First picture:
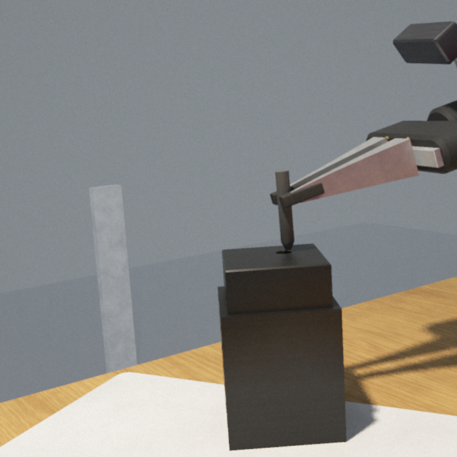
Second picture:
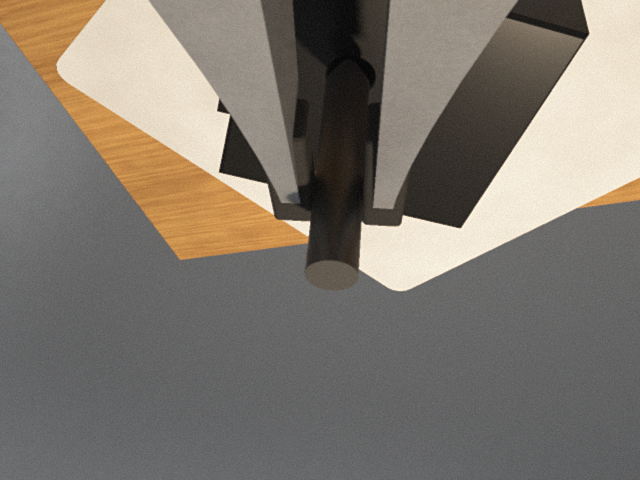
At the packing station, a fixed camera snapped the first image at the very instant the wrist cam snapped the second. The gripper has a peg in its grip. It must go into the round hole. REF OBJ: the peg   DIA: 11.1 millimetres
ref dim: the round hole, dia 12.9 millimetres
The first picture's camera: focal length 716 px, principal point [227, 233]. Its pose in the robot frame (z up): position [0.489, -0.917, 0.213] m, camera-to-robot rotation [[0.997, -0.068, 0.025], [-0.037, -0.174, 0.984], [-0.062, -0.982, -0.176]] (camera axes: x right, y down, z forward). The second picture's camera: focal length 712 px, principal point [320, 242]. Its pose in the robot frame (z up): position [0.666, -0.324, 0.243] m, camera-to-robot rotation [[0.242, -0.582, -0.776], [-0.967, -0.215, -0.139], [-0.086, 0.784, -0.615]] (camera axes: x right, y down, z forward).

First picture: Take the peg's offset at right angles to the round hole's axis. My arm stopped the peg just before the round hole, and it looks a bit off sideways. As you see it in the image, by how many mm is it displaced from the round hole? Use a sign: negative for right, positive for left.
-3.9 mm

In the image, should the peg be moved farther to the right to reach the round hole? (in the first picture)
No

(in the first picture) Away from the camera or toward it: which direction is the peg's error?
Away from the camera.

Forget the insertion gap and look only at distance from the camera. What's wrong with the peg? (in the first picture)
Too far from the camera.

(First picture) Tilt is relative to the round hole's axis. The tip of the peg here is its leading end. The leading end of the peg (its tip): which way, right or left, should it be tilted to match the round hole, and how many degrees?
Left, 2°

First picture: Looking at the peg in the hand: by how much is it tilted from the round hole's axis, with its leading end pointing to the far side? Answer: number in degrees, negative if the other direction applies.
1
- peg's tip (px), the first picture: [288, 249]
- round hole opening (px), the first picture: [283, 252]
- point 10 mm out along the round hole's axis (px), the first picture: [283, 240]
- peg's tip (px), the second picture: [348, 67]
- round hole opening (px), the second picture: [350, 76]
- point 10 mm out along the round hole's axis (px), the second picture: [348, 101]
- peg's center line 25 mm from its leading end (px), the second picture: [343, 137]
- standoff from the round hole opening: 1.7 mm
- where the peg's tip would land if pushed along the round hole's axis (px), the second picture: [349, 63]
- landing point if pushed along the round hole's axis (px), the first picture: [288, 251]
